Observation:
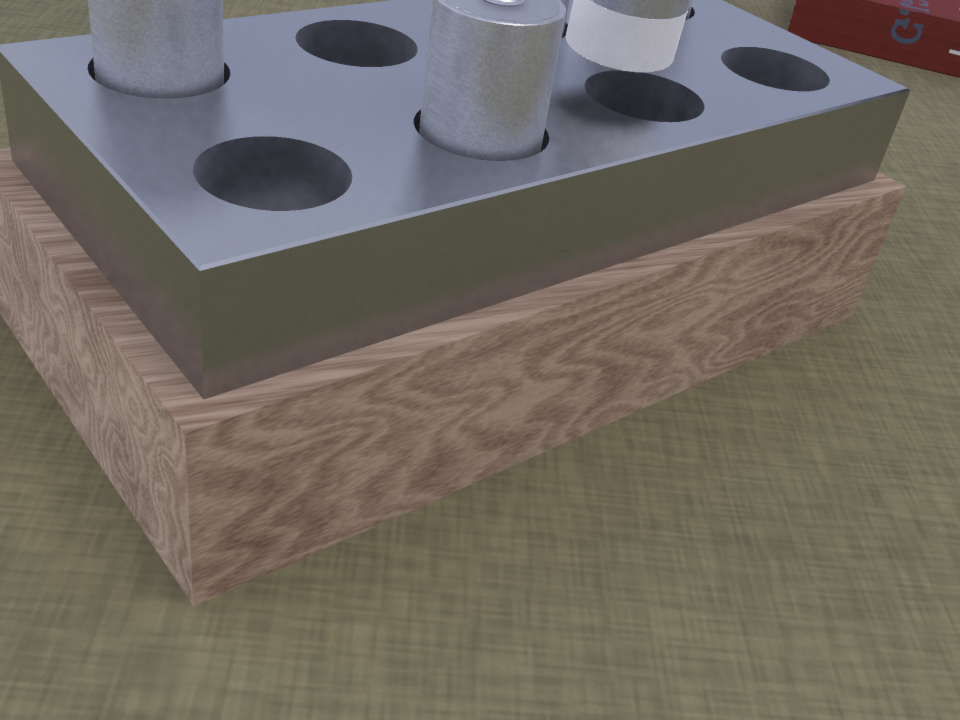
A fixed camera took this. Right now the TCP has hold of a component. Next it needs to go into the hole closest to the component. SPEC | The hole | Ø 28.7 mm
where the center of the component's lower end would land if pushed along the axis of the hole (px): (612, 78)
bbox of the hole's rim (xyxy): [584, 70, 704, 122]
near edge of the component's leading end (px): (613, 69)
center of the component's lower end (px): (619, 48)
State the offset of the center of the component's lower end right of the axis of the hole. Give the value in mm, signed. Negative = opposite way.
-8
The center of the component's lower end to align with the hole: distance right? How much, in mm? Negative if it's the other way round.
8
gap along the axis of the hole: 7 mm
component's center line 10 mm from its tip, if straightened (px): (628, 6)
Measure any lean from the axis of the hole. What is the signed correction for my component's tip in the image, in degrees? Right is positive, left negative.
2°
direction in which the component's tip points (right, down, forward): [-0.17, 0.75, 0.64]
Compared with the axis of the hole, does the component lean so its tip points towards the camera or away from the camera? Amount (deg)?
3 deg away
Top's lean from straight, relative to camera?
3° toward the camera.
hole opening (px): (644, 95)
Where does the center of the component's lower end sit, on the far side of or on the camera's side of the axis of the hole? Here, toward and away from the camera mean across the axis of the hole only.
far side
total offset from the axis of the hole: 10 mm
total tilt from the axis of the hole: 3 deg
